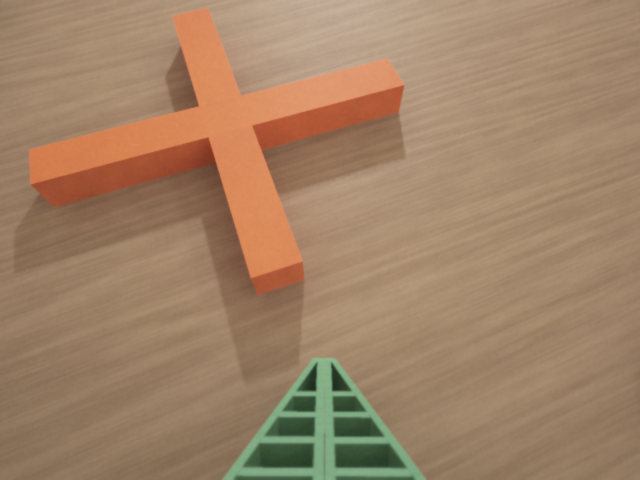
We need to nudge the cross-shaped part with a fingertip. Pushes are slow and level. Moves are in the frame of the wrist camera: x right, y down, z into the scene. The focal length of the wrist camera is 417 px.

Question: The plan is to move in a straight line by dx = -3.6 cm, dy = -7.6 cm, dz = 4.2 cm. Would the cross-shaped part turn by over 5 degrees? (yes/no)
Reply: no

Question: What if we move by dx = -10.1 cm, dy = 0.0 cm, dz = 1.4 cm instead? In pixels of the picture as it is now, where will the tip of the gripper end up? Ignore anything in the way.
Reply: (36, 362)
